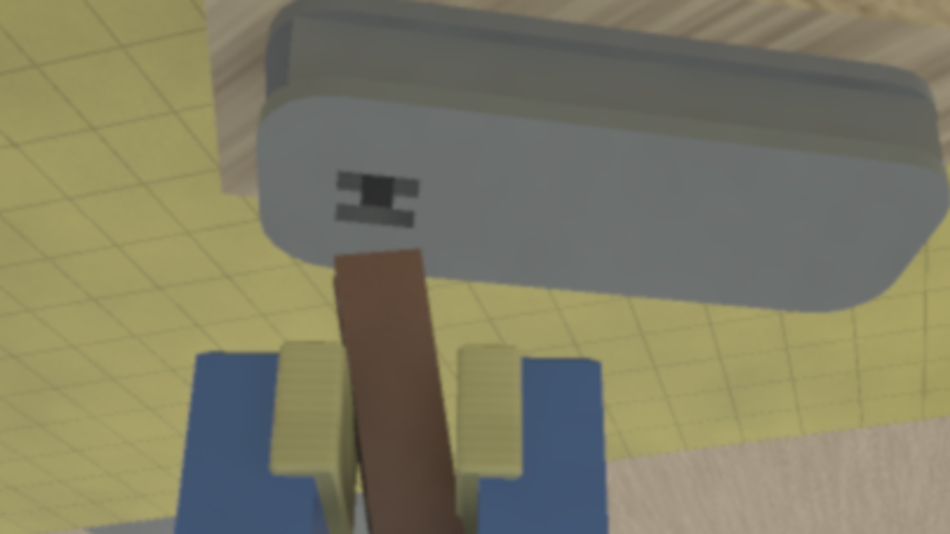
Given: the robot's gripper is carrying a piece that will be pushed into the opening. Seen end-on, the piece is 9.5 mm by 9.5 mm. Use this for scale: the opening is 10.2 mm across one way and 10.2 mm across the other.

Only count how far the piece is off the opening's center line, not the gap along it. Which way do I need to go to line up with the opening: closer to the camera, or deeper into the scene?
Deeper into the scene.

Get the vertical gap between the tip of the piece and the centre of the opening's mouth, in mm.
17.5

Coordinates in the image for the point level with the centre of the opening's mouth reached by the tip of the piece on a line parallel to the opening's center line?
(382, 143)

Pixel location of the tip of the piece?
(375, 266)

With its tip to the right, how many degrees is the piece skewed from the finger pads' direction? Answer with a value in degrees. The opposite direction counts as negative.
-9

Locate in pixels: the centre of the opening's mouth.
(376, 200)

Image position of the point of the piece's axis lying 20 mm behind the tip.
(400, 438)

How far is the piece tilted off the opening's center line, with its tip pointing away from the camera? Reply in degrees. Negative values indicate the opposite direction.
-14

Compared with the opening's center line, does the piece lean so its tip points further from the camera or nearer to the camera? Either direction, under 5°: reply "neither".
Nearer

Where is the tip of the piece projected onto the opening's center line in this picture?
(370, 318)

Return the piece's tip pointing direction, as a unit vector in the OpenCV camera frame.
[-0.16, -0.98, 0.15]

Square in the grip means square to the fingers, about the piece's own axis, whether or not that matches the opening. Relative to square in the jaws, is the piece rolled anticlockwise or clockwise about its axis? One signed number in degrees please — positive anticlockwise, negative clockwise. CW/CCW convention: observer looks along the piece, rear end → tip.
-7

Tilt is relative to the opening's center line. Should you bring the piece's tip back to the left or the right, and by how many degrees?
The right, 11°

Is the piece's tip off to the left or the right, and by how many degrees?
The left, 11°

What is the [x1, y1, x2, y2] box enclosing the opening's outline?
[335, 171, 419, 228]
